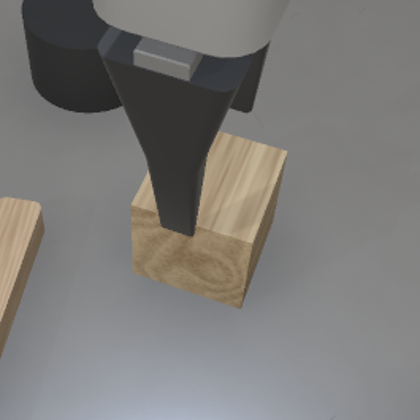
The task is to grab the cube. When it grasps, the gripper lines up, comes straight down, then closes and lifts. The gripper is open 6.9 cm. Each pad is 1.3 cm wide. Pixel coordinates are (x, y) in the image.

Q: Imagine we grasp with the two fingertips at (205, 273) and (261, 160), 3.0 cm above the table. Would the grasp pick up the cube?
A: Yes
